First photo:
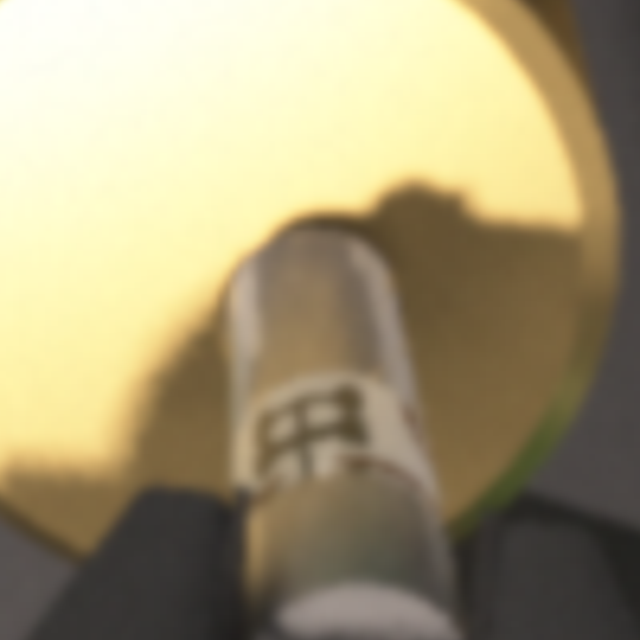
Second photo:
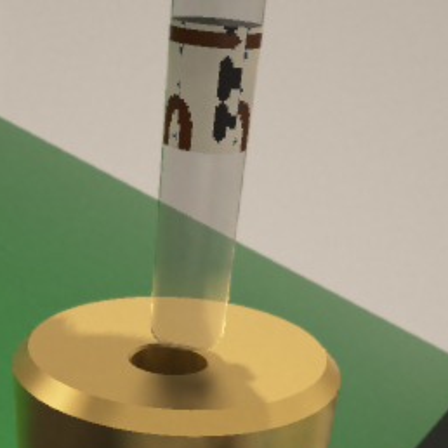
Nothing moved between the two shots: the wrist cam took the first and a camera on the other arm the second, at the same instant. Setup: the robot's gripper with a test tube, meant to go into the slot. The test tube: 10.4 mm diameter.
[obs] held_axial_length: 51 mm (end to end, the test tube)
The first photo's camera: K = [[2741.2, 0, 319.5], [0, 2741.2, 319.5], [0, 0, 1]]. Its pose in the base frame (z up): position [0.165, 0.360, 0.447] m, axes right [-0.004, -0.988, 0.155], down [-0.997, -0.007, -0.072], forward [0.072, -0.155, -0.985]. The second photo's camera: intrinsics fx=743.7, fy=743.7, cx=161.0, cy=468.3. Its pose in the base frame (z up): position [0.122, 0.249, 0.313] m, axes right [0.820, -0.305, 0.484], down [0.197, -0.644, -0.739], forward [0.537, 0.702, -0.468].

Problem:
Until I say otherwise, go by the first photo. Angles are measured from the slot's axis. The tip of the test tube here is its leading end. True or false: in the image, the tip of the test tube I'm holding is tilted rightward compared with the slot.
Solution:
False

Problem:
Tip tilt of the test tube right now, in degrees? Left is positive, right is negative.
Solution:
+5°

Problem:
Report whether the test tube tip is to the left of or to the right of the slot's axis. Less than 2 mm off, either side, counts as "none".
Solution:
none

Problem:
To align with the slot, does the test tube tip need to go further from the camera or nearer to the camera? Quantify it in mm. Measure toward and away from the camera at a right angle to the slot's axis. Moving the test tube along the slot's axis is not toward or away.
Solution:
Further, 2.3 mm
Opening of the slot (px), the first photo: (308, 319)
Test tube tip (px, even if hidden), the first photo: (310, 302)
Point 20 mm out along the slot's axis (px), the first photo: (295, 438)
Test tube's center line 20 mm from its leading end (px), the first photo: (326, 425)
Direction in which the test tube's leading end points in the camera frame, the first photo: [-0.05, -0.35, 0.94]
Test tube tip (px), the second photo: (186, 336)
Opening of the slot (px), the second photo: (169, 358)
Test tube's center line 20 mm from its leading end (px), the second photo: (200, 190)
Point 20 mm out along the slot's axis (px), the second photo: (177, 213)
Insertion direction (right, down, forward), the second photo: [-0.05, 0.86, 0.51]
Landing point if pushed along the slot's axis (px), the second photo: (184, 357)
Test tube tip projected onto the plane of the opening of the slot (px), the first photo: (312, 285)
